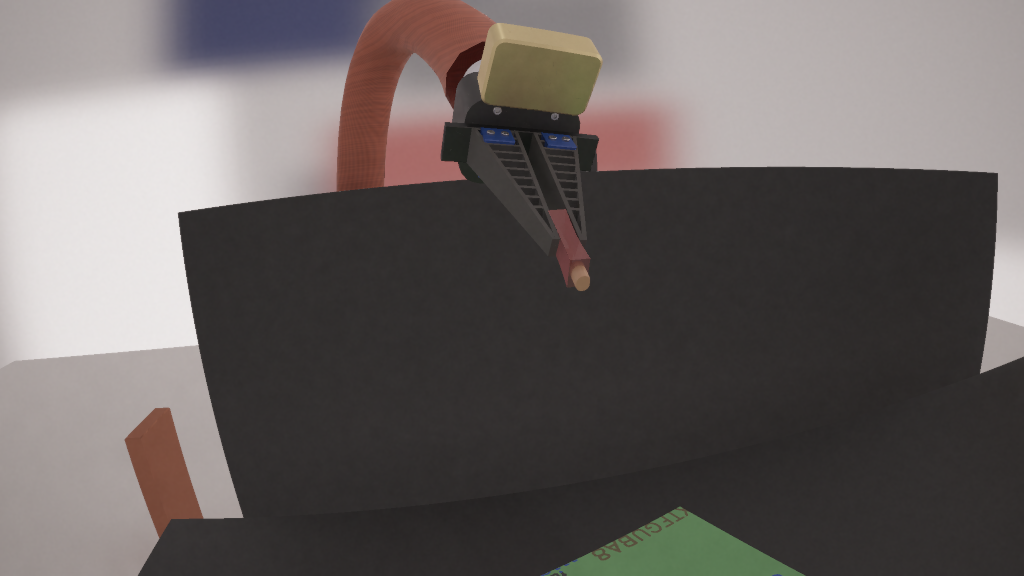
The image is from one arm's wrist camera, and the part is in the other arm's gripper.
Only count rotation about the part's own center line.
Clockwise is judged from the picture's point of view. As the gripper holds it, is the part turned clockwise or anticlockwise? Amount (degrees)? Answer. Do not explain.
anticlockwise, 8 degrees
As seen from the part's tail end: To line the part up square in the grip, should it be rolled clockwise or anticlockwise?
anticlockwise
